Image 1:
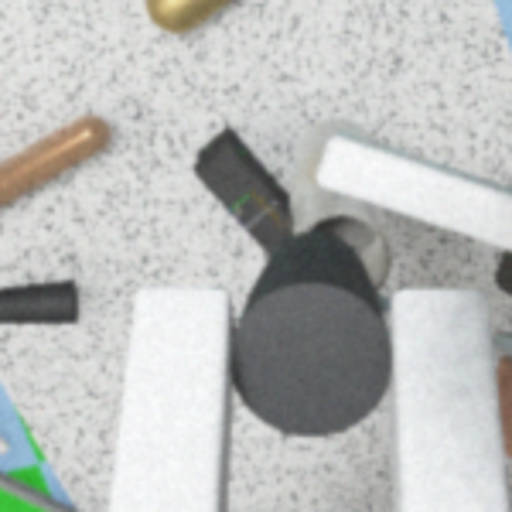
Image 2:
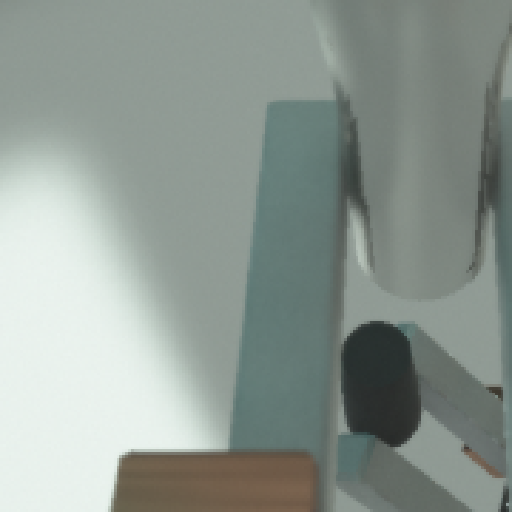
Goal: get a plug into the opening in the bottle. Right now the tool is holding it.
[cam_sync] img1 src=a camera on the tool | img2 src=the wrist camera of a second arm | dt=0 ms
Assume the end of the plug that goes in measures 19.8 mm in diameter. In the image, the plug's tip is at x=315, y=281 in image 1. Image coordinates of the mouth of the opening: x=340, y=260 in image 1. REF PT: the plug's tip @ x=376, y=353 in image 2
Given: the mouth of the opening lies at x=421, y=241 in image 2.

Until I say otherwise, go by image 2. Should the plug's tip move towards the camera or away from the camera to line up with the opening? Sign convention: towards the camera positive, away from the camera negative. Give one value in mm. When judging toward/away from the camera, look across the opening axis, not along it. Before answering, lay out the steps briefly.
Image 2: tip at x=376, y=353, opening at x=421, y=241
Image 1: tip at x=315, y=281, opening at x=340, y=260
Let g be the gap along the axis, d the offset away from image 2's camera, and s the offset to the right in image 2
s ≈ -10.8 mm
In image 2 it looks 26.4 mm out along the axis: 0.51 g - 0.86 d - 0.06 s = 26.4
In image 1 it looks -4.3 mm across the axis (right is positive): -0.91 d - 0.42 s = -4.3
Solving: g = 66.9 mm, d = 9.7 mm
=> +9.7

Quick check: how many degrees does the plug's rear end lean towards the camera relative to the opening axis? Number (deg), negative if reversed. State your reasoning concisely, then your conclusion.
Tip at x=376, y=353
30 mm back along its center line: x=381, y=400
If it were straight, that would be at x=381, y=400
The difference has a component of 0.0 px towards the camera
At about 3.65 px/mm, that's 0.0 / 3.65 = 0.0 mm
Its rear end leans asin(0.0 / 30) = 0° that way
=> 0
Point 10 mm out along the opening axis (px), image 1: x=341, y=272
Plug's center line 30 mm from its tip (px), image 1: x=311, y=342
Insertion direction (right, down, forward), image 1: [0.02, -0.32, 0.95]
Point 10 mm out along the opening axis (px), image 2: x=422, y=269
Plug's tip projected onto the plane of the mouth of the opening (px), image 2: x=357, y=199
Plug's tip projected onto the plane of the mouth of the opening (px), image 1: x=319, y=199
